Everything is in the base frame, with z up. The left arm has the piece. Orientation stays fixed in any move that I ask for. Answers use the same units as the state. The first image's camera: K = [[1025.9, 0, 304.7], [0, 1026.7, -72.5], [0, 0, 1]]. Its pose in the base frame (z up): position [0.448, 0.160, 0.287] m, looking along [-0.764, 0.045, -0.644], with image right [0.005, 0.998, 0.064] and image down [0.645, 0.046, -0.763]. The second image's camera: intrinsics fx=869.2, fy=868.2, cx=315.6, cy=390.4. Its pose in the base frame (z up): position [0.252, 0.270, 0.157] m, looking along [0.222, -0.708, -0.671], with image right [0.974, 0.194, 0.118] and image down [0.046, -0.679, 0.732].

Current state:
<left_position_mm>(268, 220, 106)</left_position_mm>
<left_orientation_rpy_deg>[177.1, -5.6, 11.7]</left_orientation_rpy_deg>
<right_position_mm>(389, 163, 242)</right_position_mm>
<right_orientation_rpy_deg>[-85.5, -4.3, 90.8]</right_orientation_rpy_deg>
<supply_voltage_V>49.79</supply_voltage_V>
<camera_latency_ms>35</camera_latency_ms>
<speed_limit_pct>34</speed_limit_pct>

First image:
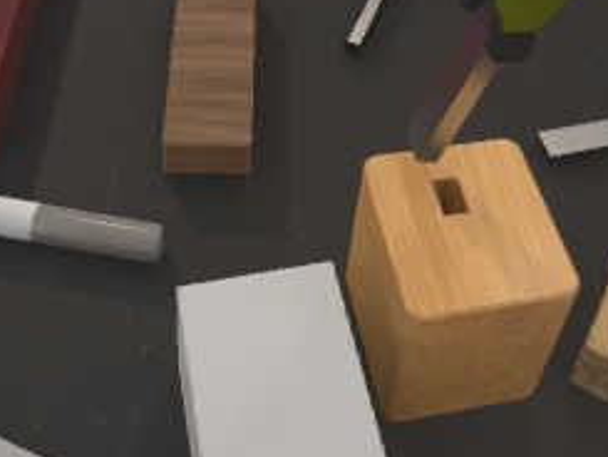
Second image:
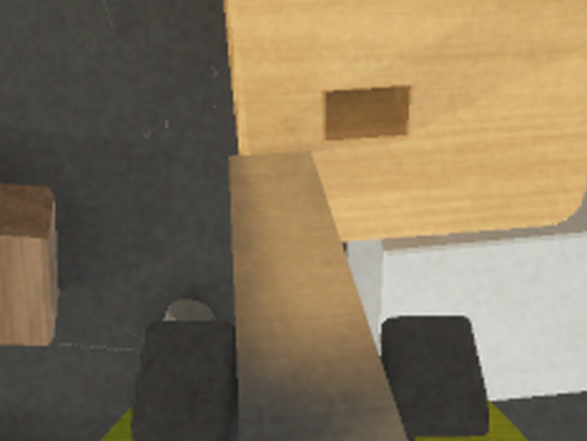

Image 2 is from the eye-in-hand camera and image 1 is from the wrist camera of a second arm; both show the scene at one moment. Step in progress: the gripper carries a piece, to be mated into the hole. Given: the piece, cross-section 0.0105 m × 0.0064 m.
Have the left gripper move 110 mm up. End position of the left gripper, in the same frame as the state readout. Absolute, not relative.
(268, 220, 216)
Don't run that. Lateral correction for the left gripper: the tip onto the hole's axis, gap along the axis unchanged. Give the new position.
(280, 228, 106)
